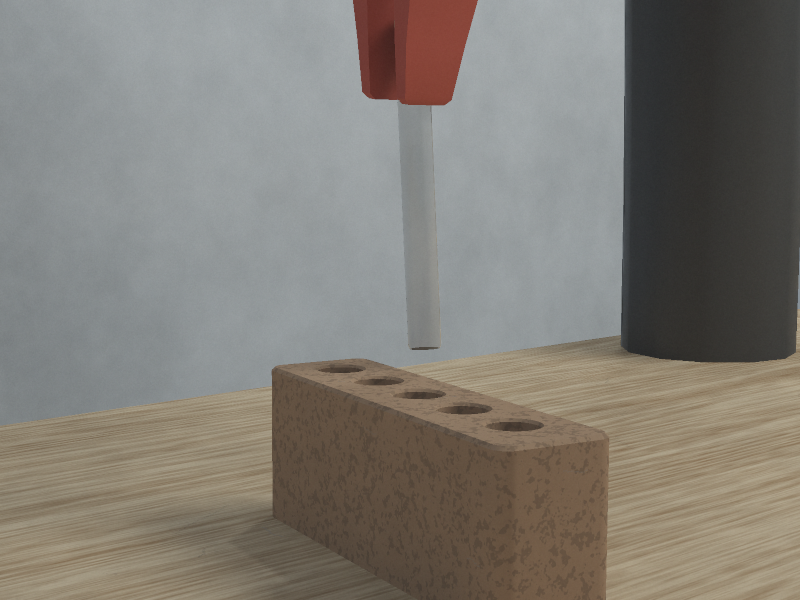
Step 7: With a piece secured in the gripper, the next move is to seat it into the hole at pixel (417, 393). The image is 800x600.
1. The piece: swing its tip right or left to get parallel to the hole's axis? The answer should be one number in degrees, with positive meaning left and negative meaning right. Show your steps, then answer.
Tip at x=424, y=348
50 mm back along its center line: x=416, y=153
If it were straight, that would be at x=426, y=153
The difference has a component of 9.7 px left
At about 3.93 px/mm, that's 9.7 / 3.93 = 2.5 mm
Its top leans asin(2.5 / 50) = 3° that way, so its tip points right
Answer: 3
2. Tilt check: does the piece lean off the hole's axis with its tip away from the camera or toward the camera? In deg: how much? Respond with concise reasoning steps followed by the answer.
If it were straight, the piece would be seen about 81° from end-on
It's seen about 84° from end-on
Its top leans 84 - 81 = 3° away from the camera, so its tip points toward the camera
Answer: 3 deg toward
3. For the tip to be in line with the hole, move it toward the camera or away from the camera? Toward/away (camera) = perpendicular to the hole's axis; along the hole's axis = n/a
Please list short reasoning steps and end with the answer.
Tip at x=424, y=348, hole at x=417, y=393
Gap along the axis ≈ 4.4 mm
Pushed straight in, it lands at x=424, y=365
Its miss has a component of 28.5 px away from the camera
Scale that way ≈ 0.73 px/mm
Offset = 28.5 / 0.73 = 39.0 mm
Answer: toward
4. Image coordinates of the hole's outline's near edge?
x=417, y=398
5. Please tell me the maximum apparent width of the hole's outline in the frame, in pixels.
50
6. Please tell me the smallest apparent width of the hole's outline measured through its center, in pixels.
10
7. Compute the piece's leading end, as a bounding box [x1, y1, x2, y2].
[410, 346, 439, 350]
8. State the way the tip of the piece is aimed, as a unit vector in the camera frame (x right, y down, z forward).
[0.04, 1.00, 0.06]
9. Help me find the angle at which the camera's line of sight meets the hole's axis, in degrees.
79
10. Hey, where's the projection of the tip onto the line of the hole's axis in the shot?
x=418, y=374
